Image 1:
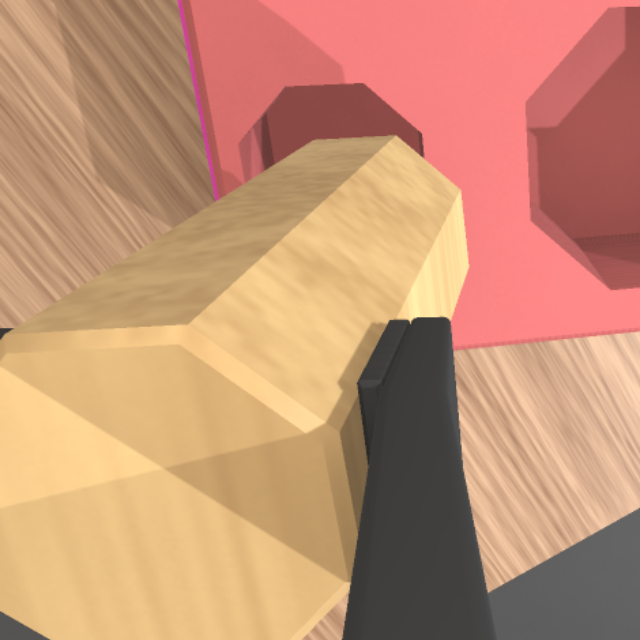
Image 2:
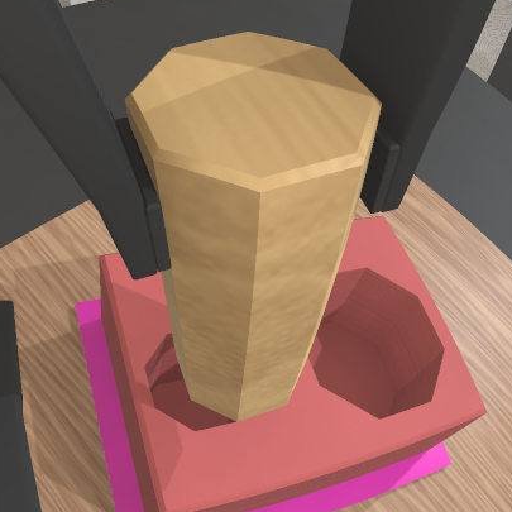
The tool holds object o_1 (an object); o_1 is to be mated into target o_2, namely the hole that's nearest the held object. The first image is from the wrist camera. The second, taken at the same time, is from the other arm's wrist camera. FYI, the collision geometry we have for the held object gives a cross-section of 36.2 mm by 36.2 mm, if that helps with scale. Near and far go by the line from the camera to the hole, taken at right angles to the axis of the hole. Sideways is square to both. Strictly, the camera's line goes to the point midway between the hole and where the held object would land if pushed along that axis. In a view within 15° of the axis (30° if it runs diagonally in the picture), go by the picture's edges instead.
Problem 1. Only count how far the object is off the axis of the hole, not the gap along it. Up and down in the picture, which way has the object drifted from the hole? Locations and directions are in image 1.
Down

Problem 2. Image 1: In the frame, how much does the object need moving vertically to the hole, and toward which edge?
6.5 mm, toward the top edge

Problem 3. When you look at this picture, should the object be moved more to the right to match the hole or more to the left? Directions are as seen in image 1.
left

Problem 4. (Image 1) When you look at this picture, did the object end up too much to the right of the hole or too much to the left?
right

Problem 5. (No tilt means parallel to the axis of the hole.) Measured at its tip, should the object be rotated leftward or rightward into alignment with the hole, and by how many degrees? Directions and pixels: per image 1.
Leftward, 11.0°

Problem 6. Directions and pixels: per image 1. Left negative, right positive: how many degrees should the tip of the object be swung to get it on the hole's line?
-11.0°
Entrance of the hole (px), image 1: (336, 175)
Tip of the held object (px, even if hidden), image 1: (370, 232)
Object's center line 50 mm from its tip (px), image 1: (292, 333)
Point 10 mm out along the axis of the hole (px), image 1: (333, 186)
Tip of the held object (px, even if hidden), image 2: (240, 360)
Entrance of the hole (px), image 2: (202, 376)
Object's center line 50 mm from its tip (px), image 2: (249, 262)
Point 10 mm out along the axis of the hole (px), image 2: (206, 363)
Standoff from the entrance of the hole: 22.4 mm
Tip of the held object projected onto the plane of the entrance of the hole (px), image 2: (225, 389)
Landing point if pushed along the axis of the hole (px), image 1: (372, 204)

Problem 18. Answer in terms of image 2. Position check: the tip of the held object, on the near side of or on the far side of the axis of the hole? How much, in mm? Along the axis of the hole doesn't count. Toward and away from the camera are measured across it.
Near side, 1.0 mm

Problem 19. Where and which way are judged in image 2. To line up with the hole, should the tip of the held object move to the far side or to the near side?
Far side
